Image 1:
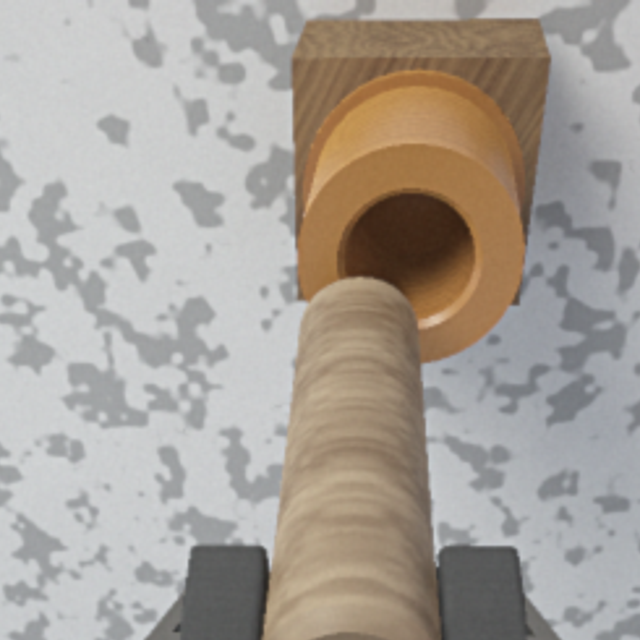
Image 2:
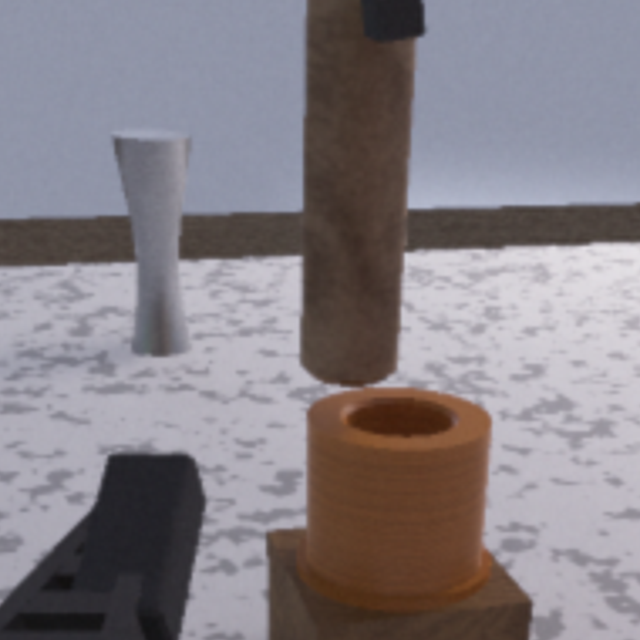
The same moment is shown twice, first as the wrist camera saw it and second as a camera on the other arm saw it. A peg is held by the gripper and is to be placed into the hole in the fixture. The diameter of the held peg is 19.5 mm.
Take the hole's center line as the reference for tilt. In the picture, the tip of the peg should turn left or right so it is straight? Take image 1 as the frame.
right
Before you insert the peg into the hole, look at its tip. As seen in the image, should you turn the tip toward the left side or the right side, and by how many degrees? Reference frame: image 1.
The right side, 3 degrees
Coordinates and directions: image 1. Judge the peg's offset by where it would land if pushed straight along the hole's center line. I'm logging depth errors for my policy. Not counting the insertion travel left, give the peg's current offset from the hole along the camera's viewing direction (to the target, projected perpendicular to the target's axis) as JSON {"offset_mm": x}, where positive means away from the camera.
{"offset_mm": 9}
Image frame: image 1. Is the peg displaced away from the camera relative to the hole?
Yes
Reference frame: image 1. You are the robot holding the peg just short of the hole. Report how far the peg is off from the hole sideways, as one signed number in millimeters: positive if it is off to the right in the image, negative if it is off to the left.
-7 mm
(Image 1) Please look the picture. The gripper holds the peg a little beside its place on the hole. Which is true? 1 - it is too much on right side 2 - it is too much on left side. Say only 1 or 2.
2
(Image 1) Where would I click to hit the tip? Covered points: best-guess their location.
(358, 329)
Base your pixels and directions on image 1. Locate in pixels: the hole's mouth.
(409, 262)
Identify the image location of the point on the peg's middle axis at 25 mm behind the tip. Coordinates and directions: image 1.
(357, 408)
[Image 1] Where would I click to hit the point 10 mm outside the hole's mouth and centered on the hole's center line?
(407, 288)
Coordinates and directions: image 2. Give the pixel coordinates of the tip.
(348, 373)
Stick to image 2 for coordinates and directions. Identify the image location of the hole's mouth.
(399, 416)
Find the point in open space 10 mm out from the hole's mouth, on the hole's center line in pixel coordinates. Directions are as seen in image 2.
(401, 367)
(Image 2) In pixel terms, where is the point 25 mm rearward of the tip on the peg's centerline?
(353, 248)
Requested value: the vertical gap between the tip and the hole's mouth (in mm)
7
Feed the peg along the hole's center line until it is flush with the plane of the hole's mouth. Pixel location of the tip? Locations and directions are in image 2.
(347, 406)
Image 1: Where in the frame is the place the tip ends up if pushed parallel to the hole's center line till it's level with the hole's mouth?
(361, 310)
